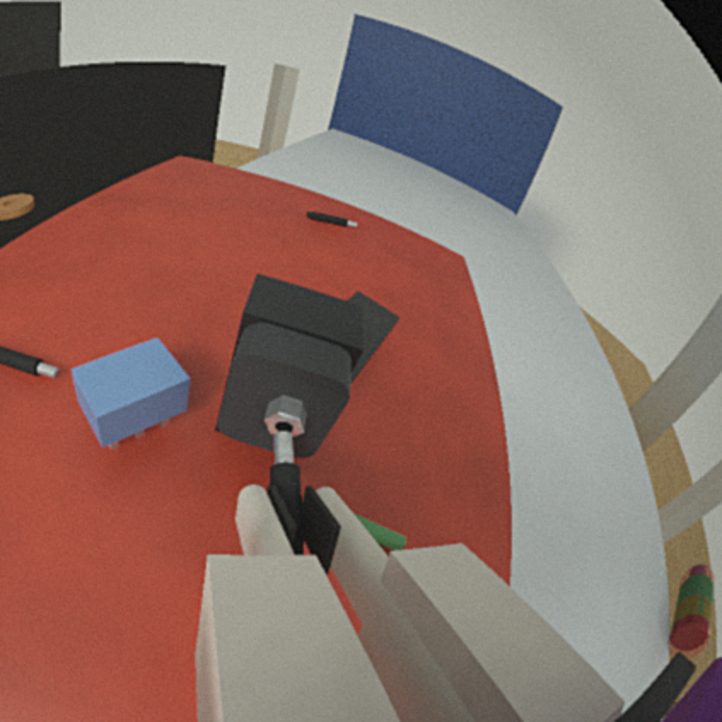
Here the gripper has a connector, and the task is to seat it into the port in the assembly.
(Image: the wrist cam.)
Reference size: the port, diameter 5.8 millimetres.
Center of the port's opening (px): [284, 427]
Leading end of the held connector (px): [282, 433]
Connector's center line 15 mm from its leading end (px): [285, 481]
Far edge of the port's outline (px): [282, 432]
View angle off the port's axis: 52.0 deg
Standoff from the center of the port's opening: 2 mm
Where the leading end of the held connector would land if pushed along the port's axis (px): [283, 427]
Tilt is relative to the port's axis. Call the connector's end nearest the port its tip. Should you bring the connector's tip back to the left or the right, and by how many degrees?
The right, 13.7°
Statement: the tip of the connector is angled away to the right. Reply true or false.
false
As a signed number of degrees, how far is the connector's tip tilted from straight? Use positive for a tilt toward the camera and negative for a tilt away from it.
+10.6°
